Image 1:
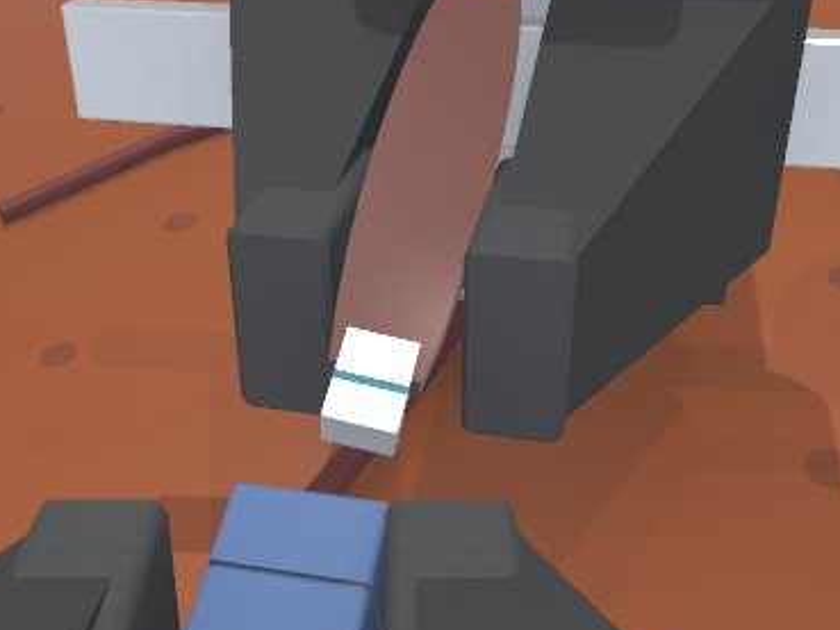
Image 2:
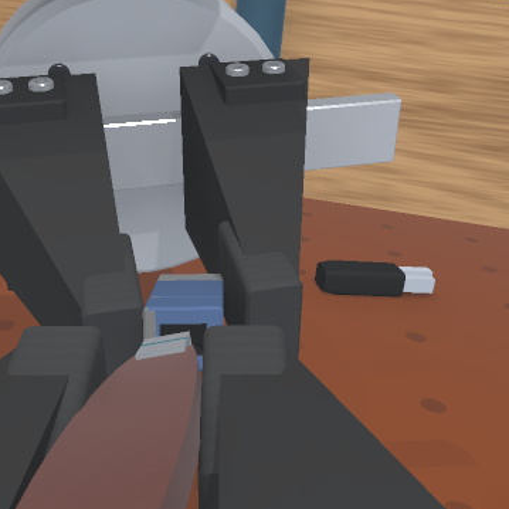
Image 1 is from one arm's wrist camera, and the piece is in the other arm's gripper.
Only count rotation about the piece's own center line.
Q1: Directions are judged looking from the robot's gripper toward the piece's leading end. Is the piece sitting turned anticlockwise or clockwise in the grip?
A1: anticlockwise

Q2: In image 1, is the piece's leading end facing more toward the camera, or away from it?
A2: toward

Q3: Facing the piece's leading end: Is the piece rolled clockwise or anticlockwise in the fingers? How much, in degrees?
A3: 10.3° clockwise
